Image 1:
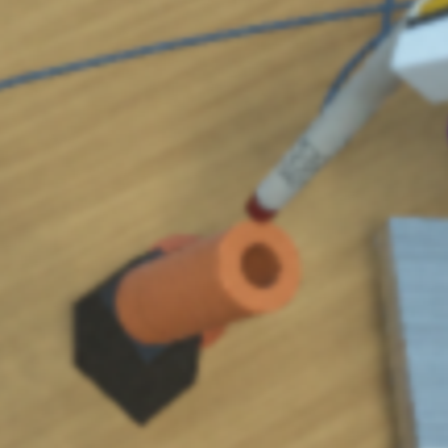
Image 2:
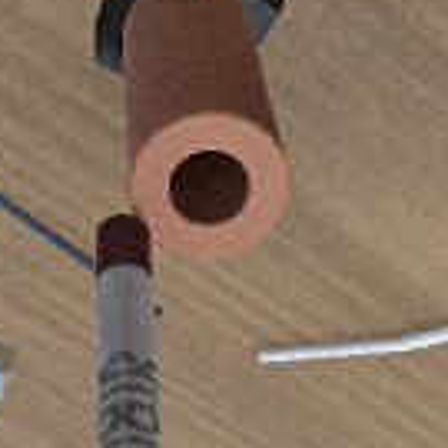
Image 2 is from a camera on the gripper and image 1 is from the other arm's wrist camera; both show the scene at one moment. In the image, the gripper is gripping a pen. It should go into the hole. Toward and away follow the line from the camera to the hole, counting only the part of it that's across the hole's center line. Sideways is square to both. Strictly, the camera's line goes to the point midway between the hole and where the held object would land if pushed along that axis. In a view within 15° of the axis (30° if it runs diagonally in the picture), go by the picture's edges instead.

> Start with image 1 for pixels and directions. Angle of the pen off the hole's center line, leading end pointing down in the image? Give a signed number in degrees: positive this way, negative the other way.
+10
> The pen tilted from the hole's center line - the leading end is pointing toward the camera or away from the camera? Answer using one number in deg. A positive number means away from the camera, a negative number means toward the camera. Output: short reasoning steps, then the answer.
Leading end at x=259, y=209
50 mm back along its center line: x=336, y=125
If it were straight, that would be at x=392, y=151
The difference has a component of 38.2 px toward the camera
At about 4.29 px/mm, that's 38.2 / 4.29 = 8.9 mm
Its back end leans asin(8.9 / 50) = 10° that way, so its leading end points away from the camera
So: +10
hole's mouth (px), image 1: x=261, y=265
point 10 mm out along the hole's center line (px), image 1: x=285, y=257
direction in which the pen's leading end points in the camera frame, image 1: [-0.14, 0.21, 0.97]
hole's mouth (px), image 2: x=209, y=188
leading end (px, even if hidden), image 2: x=123, y=229
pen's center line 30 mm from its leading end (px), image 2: x=128, y=401
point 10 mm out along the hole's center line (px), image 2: x=214, y=224
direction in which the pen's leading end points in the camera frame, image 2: [-0.01, -0.74, 0.68]
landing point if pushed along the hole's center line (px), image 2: x=123, y=226
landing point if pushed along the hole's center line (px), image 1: x=257, y=210
